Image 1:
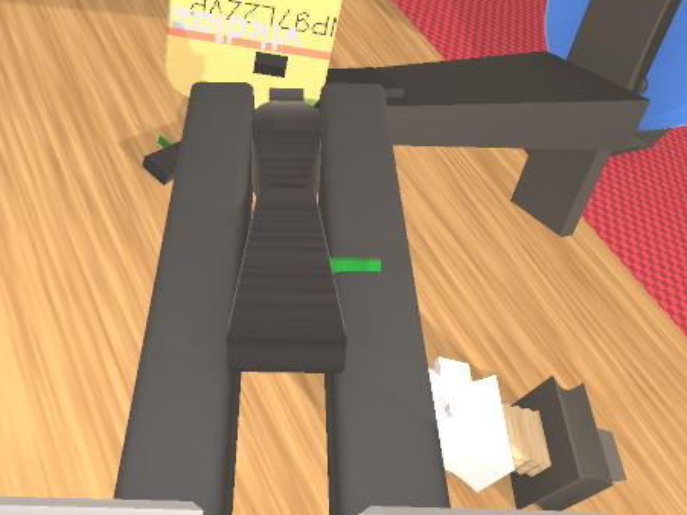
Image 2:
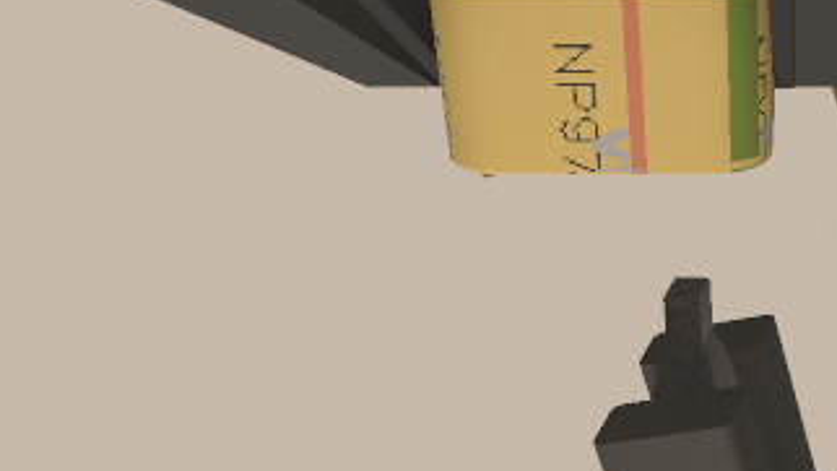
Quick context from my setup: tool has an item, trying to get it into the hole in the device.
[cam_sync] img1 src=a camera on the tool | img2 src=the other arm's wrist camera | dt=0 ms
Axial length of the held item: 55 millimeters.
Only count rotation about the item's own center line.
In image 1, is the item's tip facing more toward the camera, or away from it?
away
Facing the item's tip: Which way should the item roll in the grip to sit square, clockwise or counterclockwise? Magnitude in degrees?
0°
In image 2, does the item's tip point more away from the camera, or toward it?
toward
